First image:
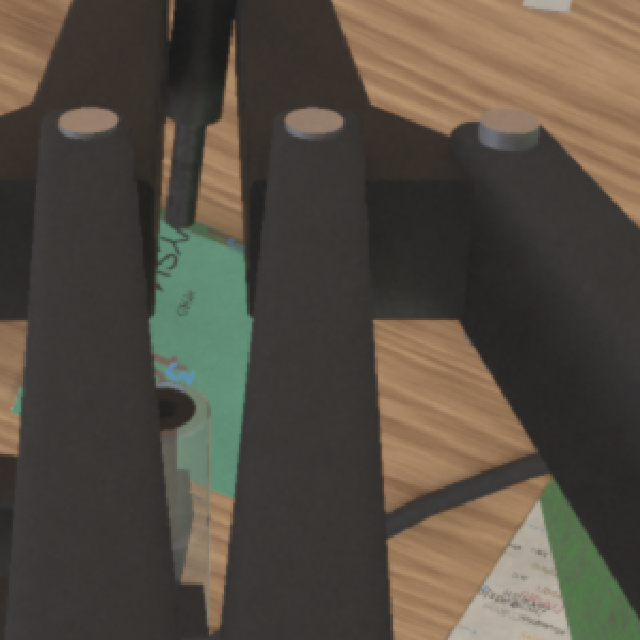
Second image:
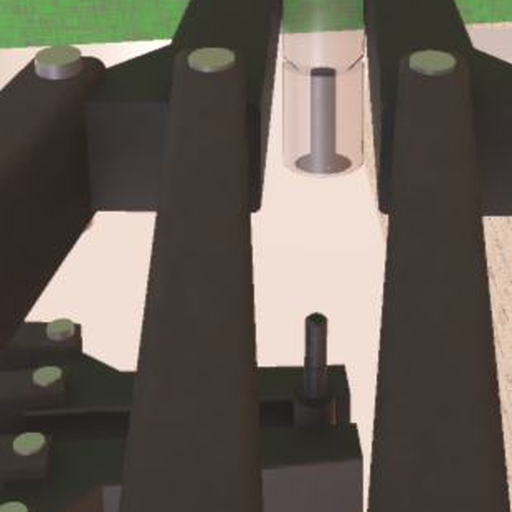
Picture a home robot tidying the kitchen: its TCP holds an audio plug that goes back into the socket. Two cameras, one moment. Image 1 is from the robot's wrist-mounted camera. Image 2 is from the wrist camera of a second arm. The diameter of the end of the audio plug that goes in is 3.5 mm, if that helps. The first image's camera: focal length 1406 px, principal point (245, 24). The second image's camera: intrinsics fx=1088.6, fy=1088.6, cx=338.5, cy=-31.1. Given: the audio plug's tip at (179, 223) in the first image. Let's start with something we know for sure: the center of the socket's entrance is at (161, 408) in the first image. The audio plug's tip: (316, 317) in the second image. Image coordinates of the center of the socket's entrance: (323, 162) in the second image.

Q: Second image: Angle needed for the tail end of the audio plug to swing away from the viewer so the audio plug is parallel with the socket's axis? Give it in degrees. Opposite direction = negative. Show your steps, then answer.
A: Tip at (316, 317)
10 mm back along its center line: (315, 372)
If it were straight, that would be at (316, 376)
The difference has a component of 3.8 px away from the viewer
At about 3.72 px/mm, that's 3.8 / 3.72 = 1.0 mm
Its tail end leans asin(1.0 / 10) = 6° that way, so its tip points toward the viewer
=> -6
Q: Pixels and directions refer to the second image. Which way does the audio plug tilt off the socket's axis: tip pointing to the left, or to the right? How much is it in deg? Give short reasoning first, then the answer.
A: Tip at (316, 317)
10 mm back along its center line: (315, 372)
If it were straight, that would be at (316, 376)
The difference has a component of 1.2 px to the left
At about 6.46 px/mm, that's 1.2 / 6.46 = 0.2 mm
Its tail end leans asin(0.2 / 10) = 1° that way, so its tip points to the right
=> right, 1 deg
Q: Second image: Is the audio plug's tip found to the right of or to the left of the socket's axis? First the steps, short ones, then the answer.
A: Tip at (316, 317), socket at (323, 162)
Gap along the axis ≈ 25.9 mm
Pushed straight in, it lands at (316, 157)
Its miss has a component of 7.0 px to the left
Scale that way ≈ 6.83 px/mm
Offset = 7.0 / 6.83 = 1.0 mm
=> left
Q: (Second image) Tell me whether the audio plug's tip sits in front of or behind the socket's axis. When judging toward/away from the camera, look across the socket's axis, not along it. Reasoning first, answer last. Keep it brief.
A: The second image: tip at (316, 317), socket at (323, 162)
The first image: tip at (179, 223), socket at (161, 408)
Let g be the gap along the axis, d the offset away from the second image's camera, and s the offset to the right in the second image
s ≈ -1.0 mm
In the second image it looks 23.2 mm out along the axis: 0.93 g - 0.38 d = 23.2
In the first image it looks 2.2 mm across the axis (right is positive): 1.0 d - 0.06 s = 2.2
Solving: g = 25.8 mm, d = 2.1 mm
=> behind
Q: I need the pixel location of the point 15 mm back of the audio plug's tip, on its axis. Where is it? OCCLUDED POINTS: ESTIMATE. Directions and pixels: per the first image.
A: (193, 104)
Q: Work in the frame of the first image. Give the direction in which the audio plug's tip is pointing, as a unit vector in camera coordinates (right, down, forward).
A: [-0.12, 0.92, 0.38]
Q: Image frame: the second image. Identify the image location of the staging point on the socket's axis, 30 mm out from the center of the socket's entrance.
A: (323, 349)
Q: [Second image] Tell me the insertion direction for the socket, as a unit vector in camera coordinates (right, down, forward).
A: [0.00, -0.98, -0.21]
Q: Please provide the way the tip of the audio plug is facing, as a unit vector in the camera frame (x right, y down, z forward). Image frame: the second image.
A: [0.02, -0.95, -0.31]
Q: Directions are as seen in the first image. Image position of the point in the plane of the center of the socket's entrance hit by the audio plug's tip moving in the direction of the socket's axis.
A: (180, 412)
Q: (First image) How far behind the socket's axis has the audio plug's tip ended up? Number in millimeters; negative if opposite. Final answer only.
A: -0.9
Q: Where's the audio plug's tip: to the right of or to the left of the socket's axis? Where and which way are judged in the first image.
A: right
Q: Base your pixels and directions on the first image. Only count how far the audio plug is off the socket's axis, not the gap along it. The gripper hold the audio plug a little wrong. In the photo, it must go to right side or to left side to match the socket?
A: Left side
